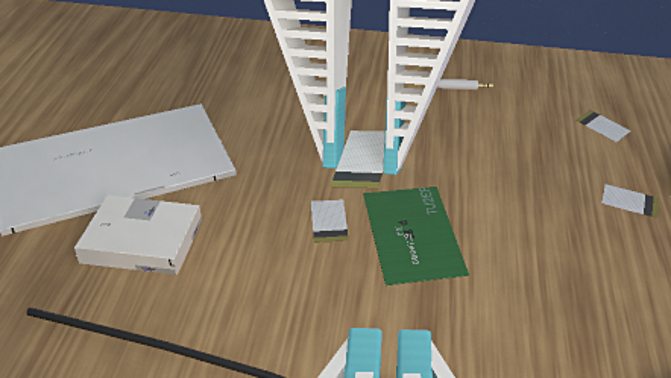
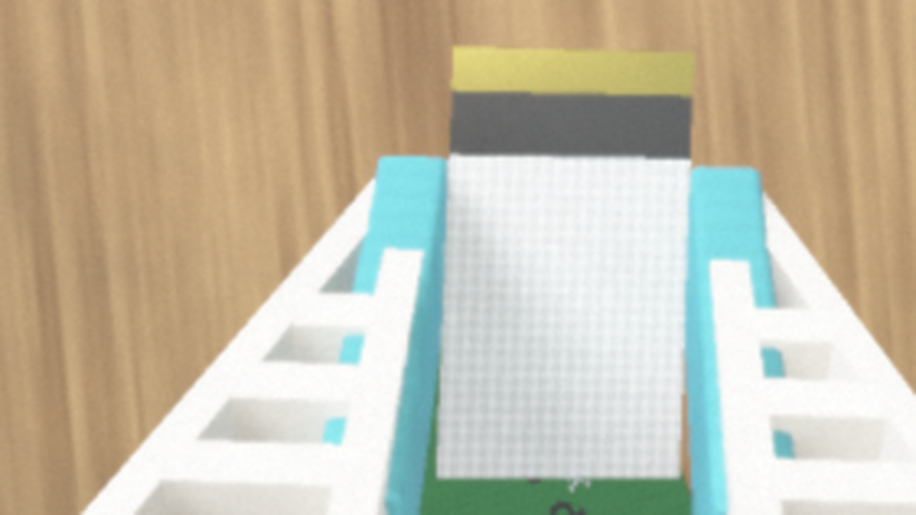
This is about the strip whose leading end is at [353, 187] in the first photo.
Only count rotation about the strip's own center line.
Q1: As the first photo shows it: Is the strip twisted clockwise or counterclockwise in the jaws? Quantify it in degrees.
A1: counterclockwise, 5 degrees
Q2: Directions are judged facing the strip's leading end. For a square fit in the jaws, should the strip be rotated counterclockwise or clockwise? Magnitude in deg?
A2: clockwise, 5 degrees
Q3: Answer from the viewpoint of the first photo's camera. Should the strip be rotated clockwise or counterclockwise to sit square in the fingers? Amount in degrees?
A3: clockwise, 5 degrees
